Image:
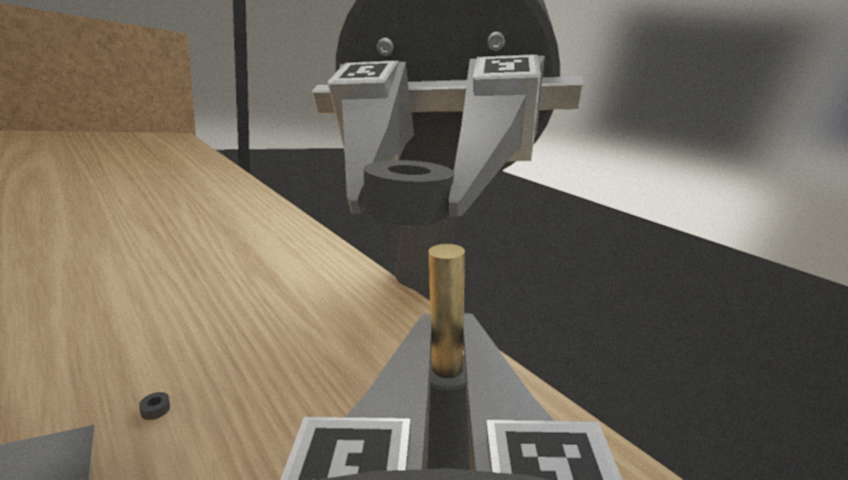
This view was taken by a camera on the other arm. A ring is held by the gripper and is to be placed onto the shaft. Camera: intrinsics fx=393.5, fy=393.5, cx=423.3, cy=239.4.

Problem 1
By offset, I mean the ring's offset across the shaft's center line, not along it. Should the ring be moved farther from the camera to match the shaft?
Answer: No
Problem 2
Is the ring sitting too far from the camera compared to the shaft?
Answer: Yes
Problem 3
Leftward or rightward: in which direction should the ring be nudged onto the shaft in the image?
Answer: Rightward
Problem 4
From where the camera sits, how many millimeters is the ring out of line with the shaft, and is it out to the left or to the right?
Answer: 8.7 mm, to the left
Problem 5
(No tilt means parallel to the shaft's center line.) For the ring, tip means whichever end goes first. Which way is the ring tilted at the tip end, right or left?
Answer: Left
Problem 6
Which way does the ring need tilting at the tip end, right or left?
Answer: Right
